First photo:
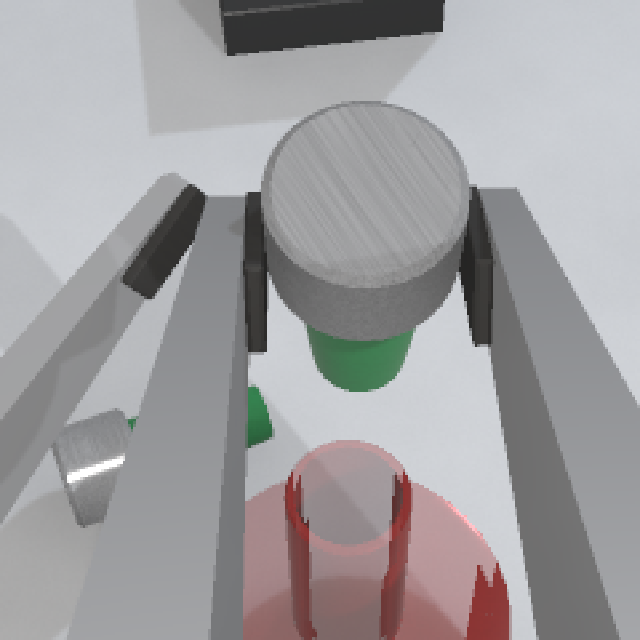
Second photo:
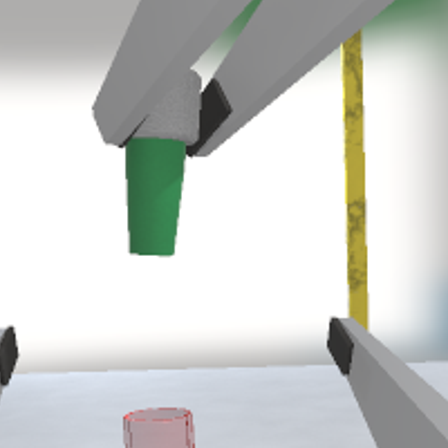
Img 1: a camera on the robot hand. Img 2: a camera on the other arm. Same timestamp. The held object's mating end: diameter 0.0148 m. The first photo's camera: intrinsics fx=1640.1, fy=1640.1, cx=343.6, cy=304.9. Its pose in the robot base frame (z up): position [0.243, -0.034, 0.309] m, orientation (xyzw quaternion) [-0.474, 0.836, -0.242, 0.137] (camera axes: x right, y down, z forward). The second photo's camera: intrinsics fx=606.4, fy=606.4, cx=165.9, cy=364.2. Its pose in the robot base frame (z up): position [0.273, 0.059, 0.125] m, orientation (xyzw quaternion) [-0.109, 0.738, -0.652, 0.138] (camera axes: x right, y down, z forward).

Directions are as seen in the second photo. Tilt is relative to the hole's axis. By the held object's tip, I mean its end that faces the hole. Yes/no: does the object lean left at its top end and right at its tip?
no
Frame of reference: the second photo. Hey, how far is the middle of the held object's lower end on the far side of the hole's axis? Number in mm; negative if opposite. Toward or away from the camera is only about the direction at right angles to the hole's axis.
0.5
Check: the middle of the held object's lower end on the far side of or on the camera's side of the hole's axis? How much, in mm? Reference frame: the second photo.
0.5 mm to the far side
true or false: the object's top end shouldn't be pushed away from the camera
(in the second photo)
false
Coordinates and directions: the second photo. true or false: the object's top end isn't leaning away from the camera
true
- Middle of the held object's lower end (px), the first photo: [359, 347]
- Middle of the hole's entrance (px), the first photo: [348, 495]
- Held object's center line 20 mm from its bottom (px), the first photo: [361, 282]
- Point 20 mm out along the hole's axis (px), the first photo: [349, 430]
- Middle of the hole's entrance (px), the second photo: [157, 414]
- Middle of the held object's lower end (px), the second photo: [151, 254]
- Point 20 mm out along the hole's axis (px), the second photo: [152, 339]
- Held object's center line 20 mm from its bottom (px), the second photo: [154, 173]
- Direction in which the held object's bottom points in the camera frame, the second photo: [-0.05, 0.97, 0.23]
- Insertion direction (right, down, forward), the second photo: [0.06, 0.99, 0.11]
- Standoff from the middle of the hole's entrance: 41.9 mm
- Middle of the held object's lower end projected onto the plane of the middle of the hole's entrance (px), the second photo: [161, 413]
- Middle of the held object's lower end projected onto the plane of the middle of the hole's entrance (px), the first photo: [356, 496]
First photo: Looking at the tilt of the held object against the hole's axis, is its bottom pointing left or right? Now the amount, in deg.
0°
